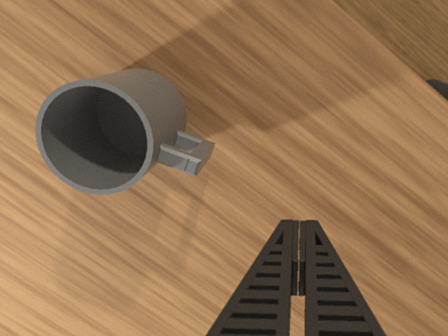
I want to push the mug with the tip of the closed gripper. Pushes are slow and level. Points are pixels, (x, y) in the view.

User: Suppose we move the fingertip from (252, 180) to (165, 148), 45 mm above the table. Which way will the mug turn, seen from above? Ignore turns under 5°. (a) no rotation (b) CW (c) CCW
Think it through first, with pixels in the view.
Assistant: In the view, it goes mostly left.
The center of mass is at (132, 127). Projected to the push's height, it's at (125, 130).
The push's line passes through the center of mass.
Pushing left, through the center of mass, slides it with almost no turn.
Answer: a
